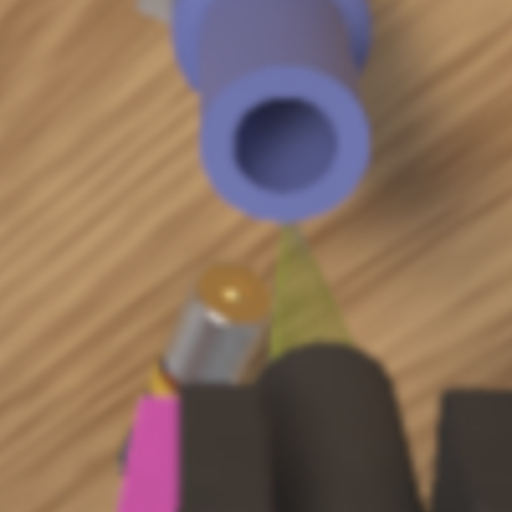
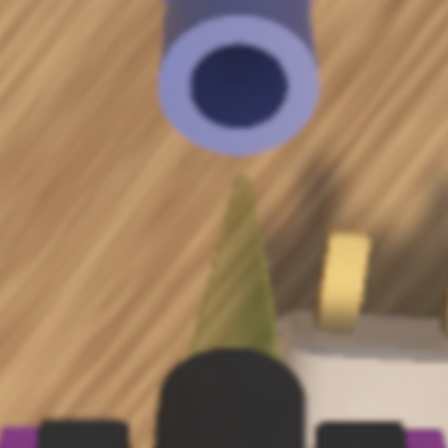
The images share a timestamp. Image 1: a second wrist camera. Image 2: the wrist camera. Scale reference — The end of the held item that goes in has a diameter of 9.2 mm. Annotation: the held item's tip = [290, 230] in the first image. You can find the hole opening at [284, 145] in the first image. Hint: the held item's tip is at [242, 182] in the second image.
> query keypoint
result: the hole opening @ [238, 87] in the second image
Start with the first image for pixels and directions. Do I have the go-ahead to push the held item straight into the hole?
Yes. It's lined up and straight, so push it straight in.
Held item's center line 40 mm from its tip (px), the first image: [328, 443]
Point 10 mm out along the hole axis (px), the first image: [288, 181]
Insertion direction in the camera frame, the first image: [0.01, -0.58, 0.82]
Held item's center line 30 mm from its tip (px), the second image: [234, 370]
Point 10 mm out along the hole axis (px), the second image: [239, 131]
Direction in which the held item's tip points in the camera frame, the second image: [0.07, -0.51, 0.86]
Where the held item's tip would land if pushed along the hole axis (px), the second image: [241, 83]
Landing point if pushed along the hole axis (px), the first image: [281, 149]
